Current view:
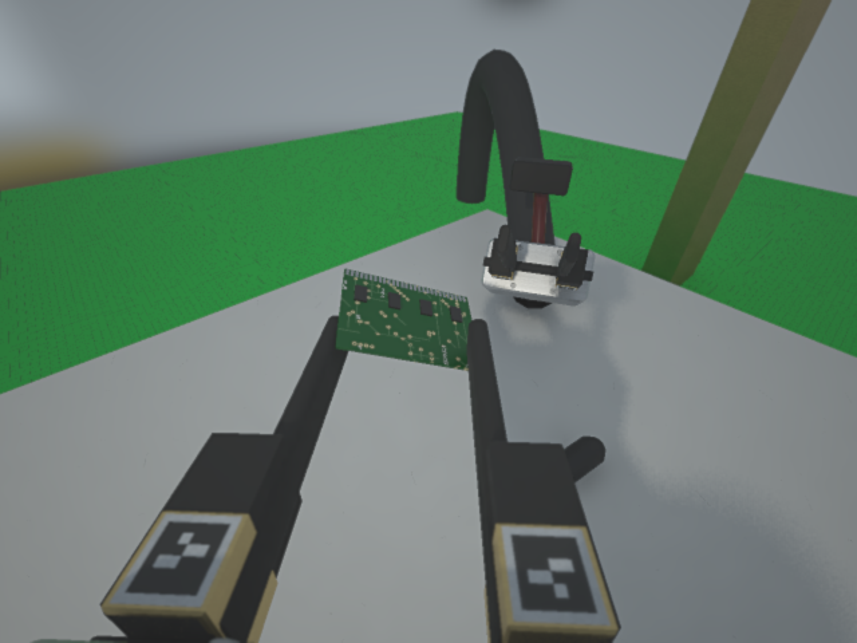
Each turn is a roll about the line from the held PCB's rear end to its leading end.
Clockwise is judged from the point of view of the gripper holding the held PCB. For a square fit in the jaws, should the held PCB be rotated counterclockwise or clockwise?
counterclockwise
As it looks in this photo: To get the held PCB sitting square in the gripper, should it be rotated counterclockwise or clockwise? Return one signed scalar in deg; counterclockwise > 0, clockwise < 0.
21.1
